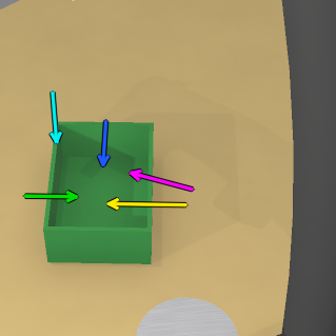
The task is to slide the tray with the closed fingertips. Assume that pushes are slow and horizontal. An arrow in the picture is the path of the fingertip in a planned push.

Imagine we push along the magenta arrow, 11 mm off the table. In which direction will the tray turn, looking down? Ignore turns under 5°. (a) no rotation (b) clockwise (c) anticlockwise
c

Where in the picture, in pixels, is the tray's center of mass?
(102, 195)

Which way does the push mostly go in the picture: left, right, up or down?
left
